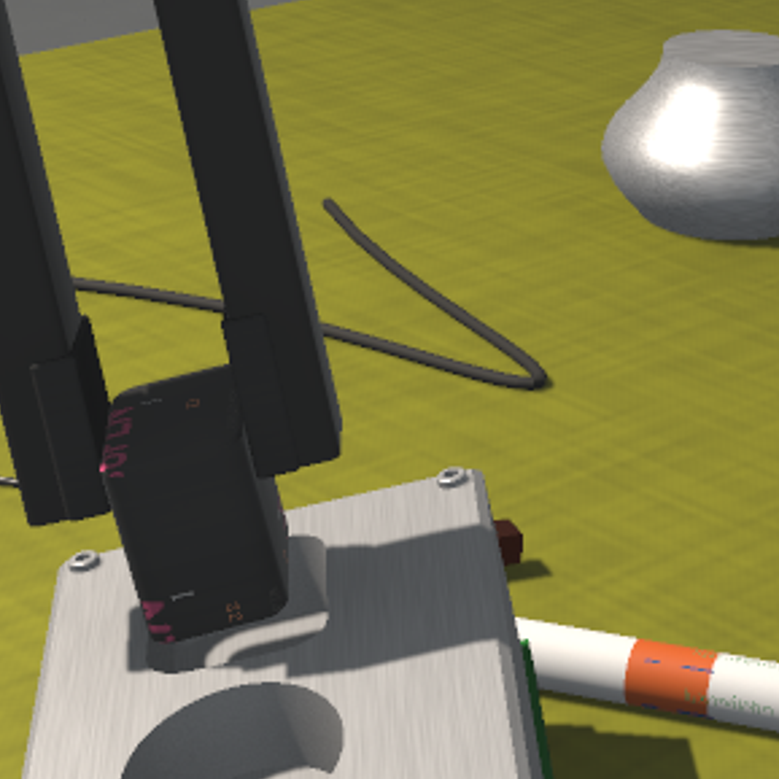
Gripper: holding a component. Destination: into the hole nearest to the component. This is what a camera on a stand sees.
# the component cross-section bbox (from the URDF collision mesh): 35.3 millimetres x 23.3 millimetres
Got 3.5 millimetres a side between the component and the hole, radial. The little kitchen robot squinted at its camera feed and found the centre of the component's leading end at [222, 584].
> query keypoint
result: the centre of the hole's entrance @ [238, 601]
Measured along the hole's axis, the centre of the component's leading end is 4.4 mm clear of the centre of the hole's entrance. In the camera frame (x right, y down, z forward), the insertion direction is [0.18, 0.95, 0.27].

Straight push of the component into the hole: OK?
Yes. It's lined up and straight, so guide it straight in.
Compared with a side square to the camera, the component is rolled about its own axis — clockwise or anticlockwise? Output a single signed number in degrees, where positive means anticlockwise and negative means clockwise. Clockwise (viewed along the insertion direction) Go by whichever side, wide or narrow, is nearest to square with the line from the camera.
-8
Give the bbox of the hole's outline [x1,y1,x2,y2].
[143, 527, 327, 682]
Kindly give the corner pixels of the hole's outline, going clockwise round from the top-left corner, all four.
[155, 566], [324, 527], [327, 639], [143, 682]
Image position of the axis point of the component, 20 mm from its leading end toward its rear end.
[191, 478]
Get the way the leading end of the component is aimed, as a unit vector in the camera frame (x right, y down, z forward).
[0.21, 0.94, 0.28]
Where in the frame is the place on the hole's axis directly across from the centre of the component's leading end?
[232, 578]
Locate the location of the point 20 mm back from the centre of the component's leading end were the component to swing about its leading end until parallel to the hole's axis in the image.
[195, 477]
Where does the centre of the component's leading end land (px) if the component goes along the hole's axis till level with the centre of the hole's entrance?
[227, 607]
